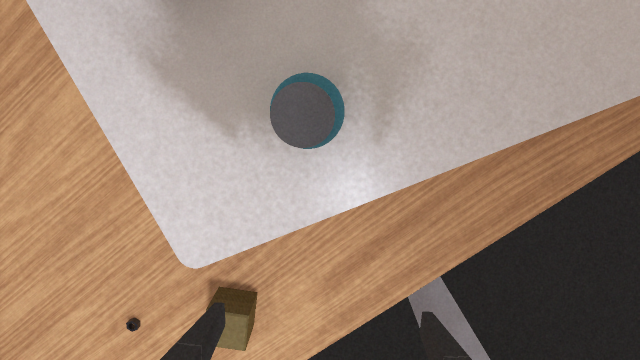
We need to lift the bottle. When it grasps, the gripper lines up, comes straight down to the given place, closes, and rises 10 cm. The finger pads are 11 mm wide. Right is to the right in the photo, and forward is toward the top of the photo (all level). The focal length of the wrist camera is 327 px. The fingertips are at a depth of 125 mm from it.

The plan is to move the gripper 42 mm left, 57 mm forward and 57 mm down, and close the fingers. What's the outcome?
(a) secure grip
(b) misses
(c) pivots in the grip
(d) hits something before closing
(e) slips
d

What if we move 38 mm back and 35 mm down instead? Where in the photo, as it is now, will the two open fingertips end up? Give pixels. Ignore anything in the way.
(251, 332) and (396, 338)

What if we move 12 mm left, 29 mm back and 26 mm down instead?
(221, 328) and (375, 335)

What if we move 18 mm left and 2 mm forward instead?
(179, 308) and (374, 316)

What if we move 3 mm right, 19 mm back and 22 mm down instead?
(249, 318) and (411, 325)

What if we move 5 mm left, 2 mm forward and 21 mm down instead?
(228, 278) and (397, 285)

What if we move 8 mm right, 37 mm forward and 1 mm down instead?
(240, 222) and (451, 230)
